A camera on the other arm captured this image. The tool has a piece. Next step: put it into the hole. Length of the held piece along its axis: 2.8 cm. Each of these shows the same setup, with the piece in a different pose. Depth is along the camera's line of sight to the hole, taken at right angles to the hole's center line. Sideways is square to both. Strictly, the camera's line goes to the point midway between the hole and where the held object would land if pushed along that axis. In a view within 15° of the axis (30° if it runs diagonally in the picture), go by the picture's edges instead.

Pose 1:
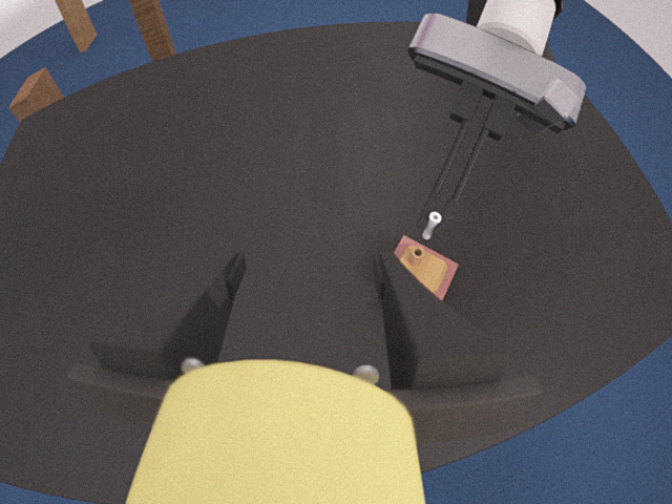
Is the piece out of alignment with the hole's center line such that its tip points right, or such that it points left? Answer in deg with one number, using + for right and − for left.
0

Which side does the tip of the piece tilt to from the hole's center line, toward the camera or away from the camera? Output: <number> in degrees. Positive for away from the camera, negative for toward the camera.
0

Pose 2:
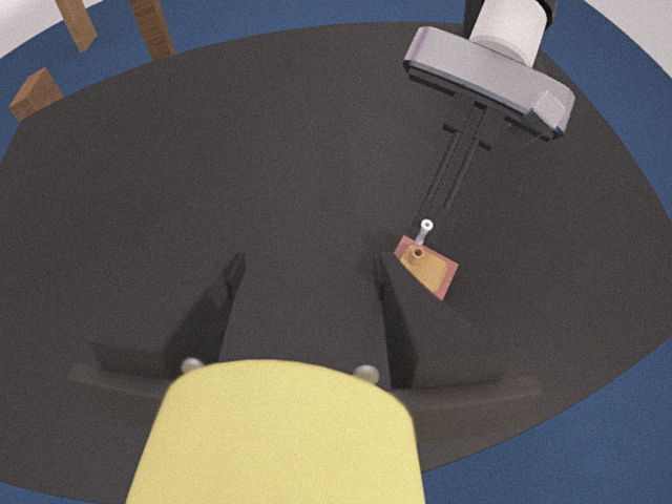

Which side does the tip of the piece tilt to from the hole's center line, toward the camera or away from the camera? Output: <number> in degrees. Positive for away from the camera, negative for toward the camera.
1
